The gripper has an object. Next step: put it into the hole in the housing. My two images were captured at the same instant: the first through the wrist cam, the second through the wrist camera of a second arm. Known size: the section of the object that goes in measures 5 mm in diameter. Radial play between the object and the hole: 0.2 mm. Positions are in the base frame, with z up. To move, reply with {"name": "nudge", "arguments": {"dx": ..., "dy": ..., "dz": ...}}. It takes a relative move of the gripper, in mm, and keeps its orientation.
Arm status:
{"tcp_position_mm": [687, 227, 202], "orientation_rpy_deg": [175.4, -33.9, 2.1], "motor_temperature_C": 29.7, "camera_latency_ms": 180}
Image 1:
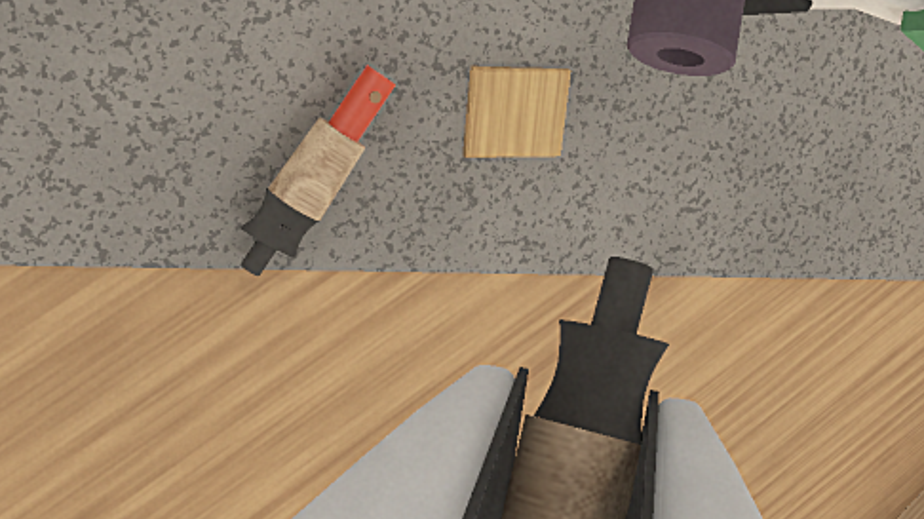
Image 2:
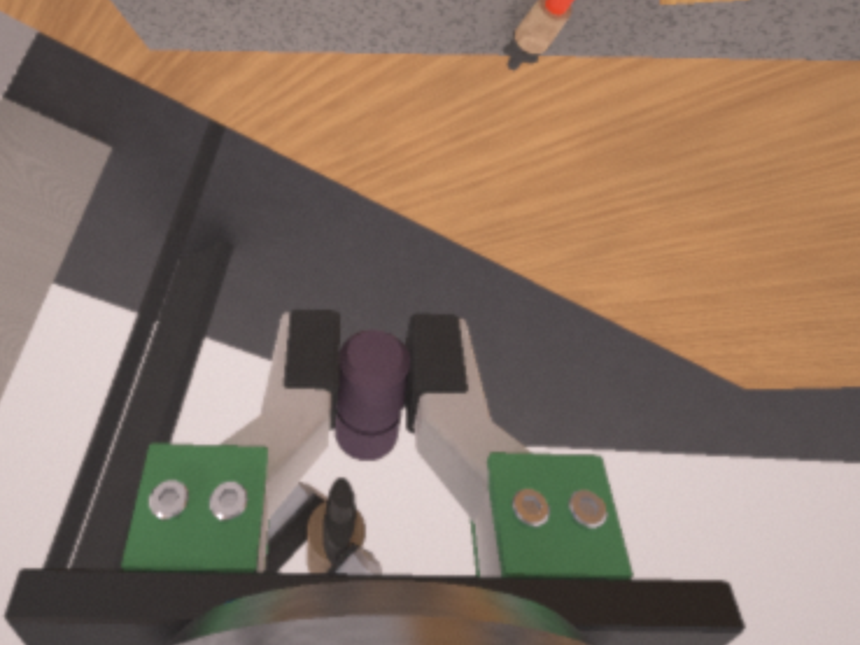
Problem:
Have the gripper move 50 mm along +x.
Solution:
{"name": "nudge", "arguments": {"dx": 50, "dy": 0, "dz": 0}}
